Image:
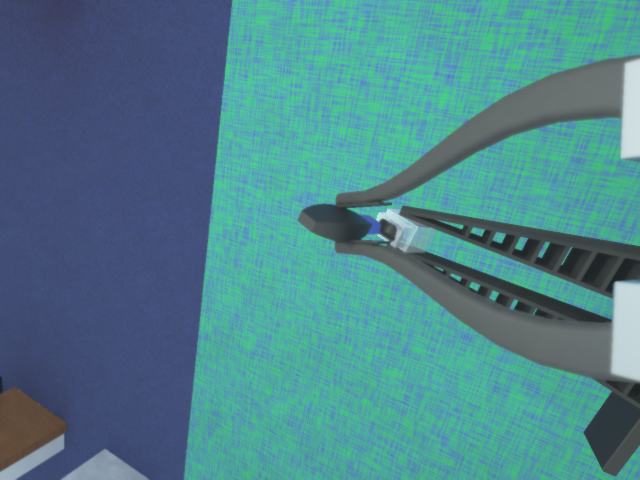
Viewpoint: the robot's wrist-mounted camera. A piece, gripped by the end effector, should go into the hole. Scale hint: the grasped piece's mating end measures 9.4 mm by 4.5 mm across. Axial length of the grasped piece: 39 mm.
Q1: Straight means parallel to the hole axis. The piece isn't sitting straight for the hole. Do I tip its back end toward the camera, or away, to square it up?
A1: Away
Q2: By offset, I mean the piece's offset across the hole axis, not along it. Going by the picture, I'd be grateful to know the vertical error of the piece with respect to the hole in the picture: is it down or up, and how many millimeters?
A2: Up, 1.8 mm
